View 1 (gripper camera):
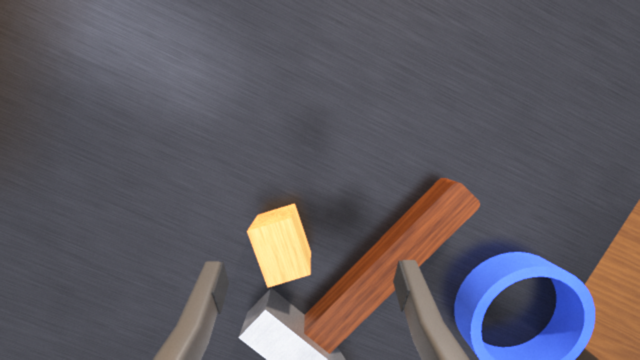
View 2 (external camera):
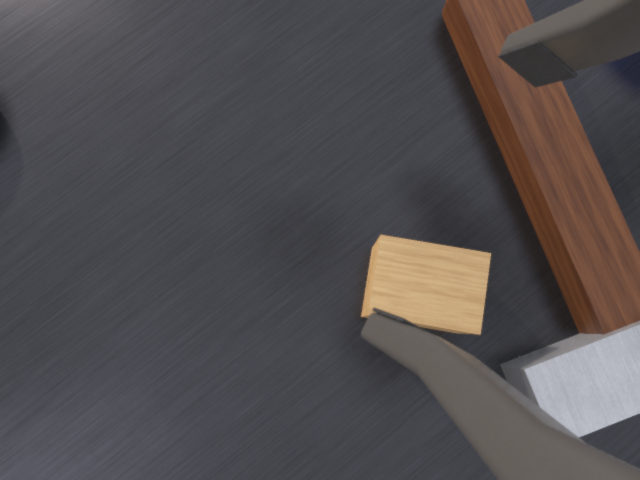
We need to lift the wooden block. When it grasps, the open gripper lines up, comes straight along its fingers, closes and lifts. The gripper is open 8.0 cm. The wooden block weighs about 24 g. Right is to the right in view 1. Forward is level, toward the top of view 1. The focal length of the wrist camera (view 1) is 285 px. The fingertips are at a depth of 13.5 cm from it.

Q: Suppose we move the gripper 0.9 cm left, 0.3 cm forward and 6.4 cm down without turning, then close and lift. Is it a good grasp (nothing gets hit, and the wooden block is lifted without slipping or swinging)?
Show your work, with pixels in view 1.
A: Open fingertips: (239, 223) and (355, 223)
Their height above the table: 1.6 cm
Way in: clear.
The fingers overlap it by 2.5 cm from their tips.
Width at the pads: 2.8 cm
Once gripped, the pads press on it head-on.
Weight: about 24 g
Center of mass: (282, 242)
The pads can hold that.
Answer: Yes
